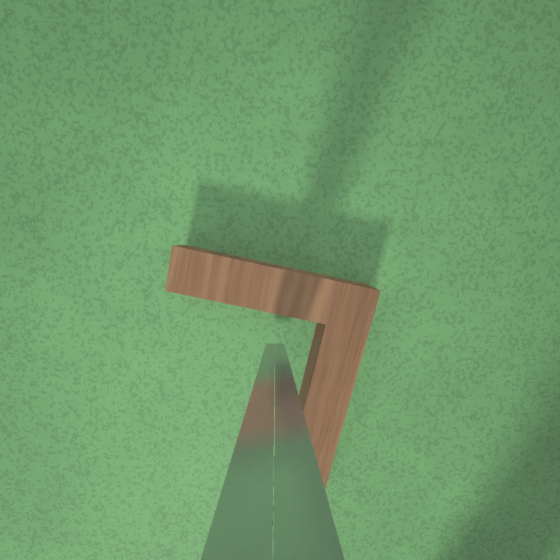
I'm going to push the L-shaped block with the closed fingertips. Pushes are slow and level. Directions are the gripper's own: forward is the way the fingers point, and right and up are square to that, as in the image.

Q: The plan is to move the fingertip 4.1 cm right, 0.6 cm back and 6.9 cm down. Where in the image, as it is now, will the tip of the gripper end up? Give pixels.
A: (341, 455)

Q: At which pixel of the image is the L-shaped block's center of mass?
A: (297, 351)

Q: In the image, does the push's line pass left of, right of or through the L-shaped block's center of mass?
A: Left of it

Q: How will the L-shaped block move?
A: It slides, and turns counterclockwise by about 20° (seen from above).
